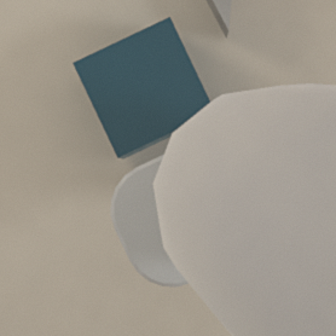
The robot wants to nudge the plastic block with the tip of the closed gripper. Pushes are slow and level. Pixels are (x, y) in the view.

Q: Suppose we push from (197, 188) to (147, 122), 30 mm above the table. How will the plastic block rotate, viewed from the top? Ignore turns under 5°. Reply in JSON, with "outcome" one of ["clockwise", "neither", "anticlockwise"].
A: {"outcome": "clockwise"}
